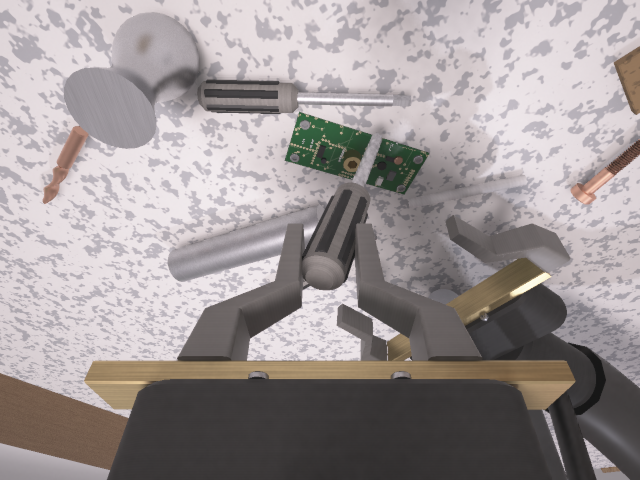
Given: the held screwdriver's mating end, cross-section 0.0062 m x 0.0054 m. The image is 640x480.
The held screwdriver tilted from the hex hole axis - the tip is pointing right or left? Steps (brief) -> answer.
Tip at [377, 137]
50 mm back along its center line: [359, 181]
If it were straight, that would be at [385, 194]
The difference has a component of 25.0 px left
At about 2.2 px/mm, that's 25.0 / 2.2 = 11.4 mm
Its rear end leans asin(11.4 / 50) = 13° that way, so its tip points right
Final answer: right
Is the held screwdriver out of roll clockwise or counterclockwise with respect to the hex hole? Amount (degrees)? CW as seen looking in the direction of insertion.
Unclear from this view: probably between 7° counterclockwise and 35° counterclockwise. A closer look or another angle would help.
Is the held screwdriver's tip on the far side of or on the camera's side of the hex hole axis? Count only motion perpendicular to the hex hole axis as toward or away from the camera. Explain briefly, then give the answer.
Tip at [377, 137], hex hole at [352, 164]
Gap along the axis ≈ 9.2 mm
Pushed straight in, it lands at [376, 129]
Its miss has a component of 32.4 px towards the camera
Scale that way ≈ 1.46 px/mm
Offset = 32.4 / 1.46 = 22.2 mm
Final answer: camera's side
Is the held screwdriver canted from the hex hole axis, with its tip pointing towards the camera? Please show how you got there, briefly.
Tip at [377, 137]
50 mm back along its center line: [359, 181]
If it were straight, that would be at [385, 194]
The difference has a component of 13.1 px towards the camera
At about 1.72 px/mm, that's 13.1 / 1.72 = 7.6 mm
Its rear end leans asin(7.6 / 50) = 9° that way, so its tip points away from the camera
Final answer: no
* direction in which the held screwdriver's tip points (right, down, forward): [0.26, -0.60, 0.75]
